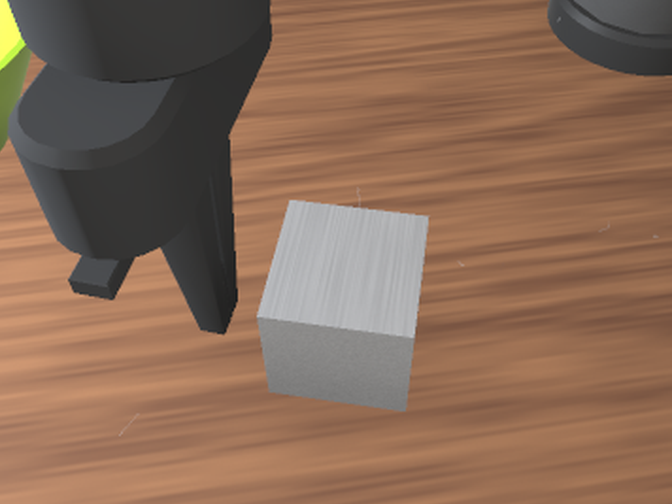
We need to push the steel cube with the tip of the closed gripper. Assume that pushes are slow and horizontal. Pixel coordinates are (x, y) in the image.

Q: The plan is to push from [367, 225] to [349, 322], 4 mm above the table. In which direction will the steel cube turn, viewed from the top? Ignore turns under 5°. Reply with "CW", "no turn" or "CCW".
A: no turn
